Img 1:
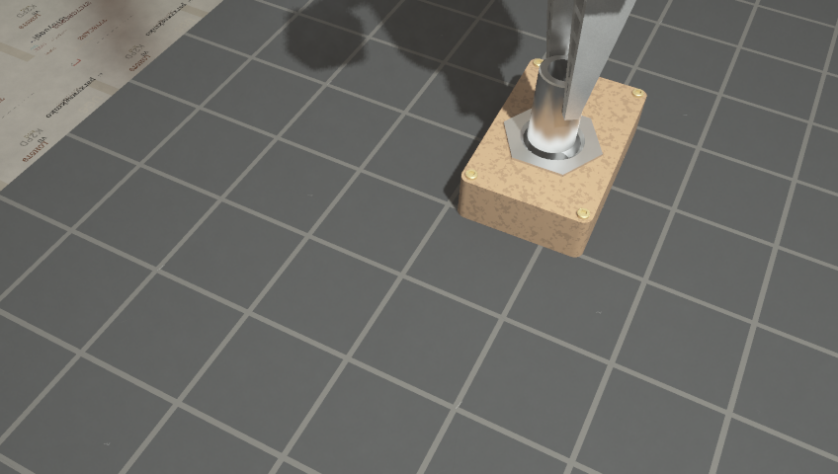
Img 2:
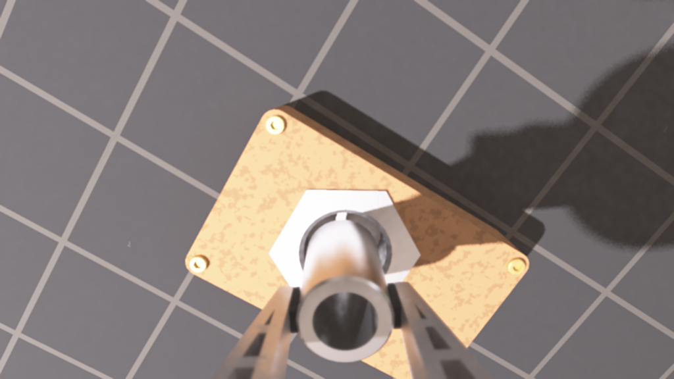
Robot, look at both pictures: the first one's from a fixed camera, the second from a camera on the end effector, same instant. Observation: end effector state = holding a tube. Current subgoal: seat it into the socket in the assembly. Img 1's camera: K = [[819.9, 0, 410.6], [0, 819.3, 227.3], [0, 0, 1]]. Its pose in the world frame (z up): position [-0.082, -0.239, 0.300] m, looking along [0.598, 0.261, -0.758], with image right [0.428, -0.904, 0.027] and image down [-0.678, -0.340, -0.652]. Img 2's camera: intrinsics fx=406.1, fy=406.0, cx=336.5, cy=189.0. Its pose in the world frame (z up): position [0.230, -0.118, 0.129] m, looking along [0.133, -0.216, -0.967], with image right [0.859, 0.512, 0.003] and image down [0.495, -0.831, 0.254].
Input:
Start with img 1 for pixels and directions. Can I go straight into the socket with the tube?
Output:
Yes. It's lined up and straight, so push it straight in.
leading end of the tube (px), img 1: (551, 136)
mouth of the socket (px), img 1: (552, 137)
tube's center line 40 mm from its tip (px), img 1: (562, 80)
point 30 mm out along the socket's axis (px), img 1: (561, 96)
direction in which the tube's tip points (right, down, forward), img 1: [-0.02, 0.65, 0.76]
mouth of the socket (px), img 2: (345, 254)
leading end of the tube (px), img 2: (342, 253)
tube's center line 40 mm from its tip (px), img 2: (344, 308)
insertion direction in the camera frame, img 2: [0.00, -0.25, 0.97]
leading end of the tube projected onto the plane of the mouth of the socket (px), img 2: (342, 251)
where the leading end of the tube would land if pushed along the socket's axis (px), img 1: (550, 138)

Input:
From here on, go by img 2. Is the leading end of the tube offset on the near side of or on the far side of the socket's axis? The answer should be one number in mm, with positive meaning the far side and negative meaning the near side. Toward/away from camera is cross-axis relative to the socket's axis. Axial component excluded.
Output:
-1.3

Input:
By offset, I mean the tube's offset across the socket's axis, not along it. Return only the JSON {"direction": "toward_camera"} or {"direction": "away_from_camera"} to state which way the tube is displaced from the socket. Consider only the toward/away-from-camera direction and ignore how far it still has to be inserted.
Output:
{"direction": "toward_camera"}

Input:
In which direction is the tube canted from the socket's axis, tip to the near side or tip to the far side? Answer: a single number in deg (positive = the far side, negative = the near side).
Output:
0
